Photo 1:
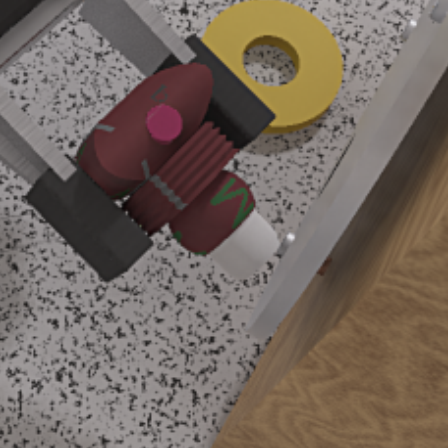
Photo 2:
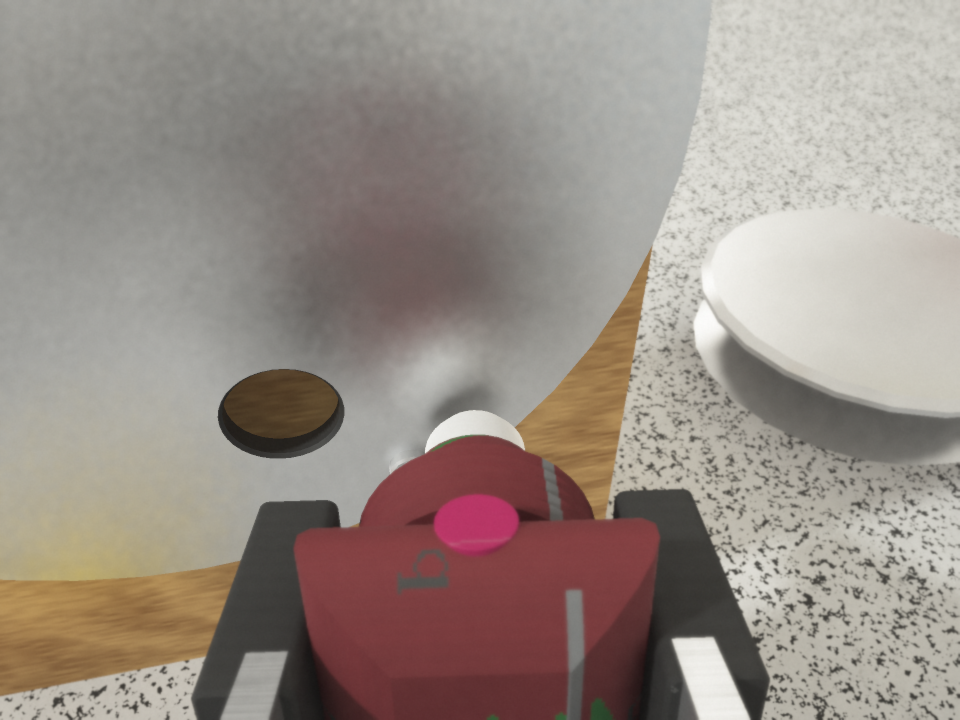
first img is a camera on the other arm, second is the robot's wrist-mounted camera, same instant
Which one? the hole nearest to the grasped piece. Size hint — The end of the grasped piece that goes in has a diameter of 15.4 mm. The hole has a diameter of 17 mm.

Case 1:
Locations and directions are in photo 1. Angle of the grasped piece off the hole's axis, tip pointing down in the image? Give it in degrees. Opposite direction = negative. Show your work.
Tip at [260, 262]
50 mm back along its center line: [113, 113]
If it were straight, that would be at [83, 156]
The difference has a component of 52.9 px up in the image
At about 4.05 px/mm, that's 52.9 / 4.05 = 13.1 mm
Its back end leans asin(13.1 / 50) = 15° that way, so its tip points down in the image
So: +15

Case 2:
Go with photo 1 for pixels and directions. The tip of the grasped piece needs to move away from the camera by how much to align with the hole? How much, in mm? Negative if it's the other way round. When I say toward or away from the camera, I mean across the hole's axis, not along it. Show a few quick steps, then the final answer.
Photo 1: tip at [260, 262], hole at [336, 166]
Photo 2: tip at [474, 444], hole at [282, 415]
Let g be the gap along the axis, d the offset away from photo 1's camera, and s the offset downward in photo 1
s ≈ 29.2 mm
In photo 1 it looks 3.9 mm out along the axis: 1.0 g + 0.02 d = 3.9
In photo 2 it looks 6.0 mm out along the axis: 0.69 g + 0.7 d + 0.21 s = 6.0
Solving: g = 4.0 mm, d = -4.1 mm
So: +4.1

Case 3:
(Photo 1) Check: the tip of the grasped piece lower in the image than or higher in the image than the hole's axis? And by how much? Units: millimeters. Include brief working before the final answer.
Tip at [260, 262], hole at [336, 166]
Gap along the axis ≈ 4.1 mm
Pushed straight in, it lands at [275, 270]
Its miss has a component of 121.3 px down in the image
Scale that way ≈ 4.15 px/mm
Offset = 121.3 / 4.15 = 29.2 mm
So: lower, 29.2 mm

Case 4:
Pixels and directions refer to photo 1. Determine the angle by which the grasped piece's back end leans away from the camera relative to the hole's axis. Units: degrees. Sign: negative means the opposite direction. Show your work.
If it were straight, the grasped piece would be seen about 89° from end-on
It's seen about 82° from end-on
Its back end leans 89 - 82 = 7° toward the camera, so its tip points away from the camera
So: -7
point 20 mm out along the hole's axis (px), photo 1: [263, 124]
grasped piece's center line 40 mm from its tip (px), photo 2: [480, 647]
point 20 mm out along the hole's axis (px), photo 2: [286, 522]
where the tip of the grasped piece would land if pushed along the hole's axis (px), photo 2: [469, 426]

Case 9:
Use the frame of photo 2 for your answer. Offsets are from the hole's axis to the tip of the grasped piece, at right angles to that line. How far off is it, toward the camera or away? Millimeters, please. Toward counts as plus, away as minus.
-9.4 mm

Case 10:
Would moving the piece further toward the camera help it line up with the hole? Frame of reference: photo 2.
Yes
